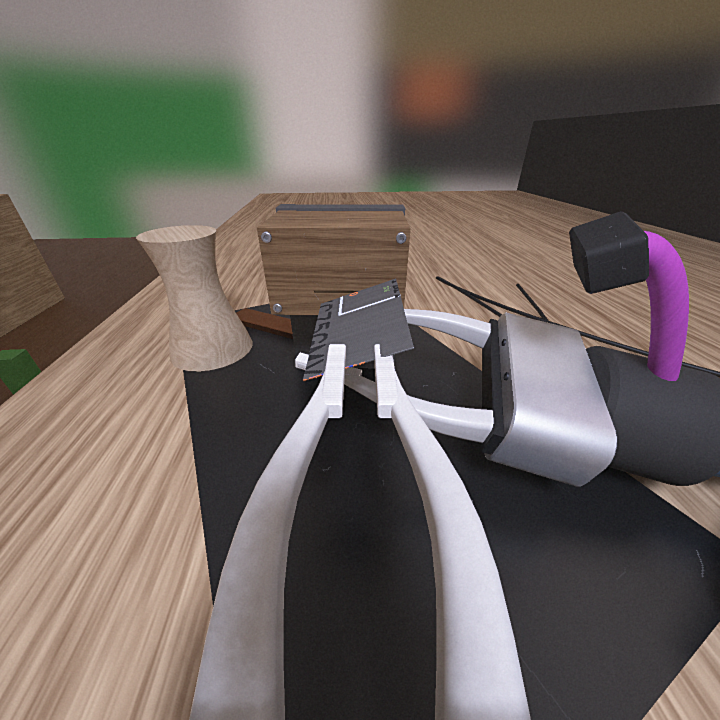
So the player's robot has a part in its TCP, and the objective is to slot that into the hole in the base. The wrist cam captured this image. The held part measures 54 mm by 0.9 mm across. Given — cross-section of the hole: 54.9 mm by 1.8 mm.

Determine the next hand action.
Twist the part 20° clockwise, as seen from its back end. Move the part 3 mm left and 1 mm away from the camera. Then push it straight in.
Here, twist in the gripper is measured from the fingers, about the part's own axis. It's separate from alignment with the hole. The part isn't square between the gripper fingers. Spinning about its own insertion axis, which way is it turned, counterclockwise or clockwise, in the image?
counterclockwise
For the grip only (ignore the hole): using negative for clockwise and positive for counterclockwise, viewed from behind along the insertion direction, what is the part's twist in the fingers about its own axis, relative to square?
20°
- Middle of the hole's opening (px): [353, 291]
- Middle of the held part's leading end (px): [357, 291]
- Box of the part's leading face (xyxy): [322, 279, 394, 304]
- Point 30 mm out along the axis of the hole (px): [351, 311]
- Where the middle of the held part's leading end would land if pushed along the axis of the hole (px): [357, 291]
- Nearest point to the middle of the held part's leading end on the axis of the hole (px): [353, 292]
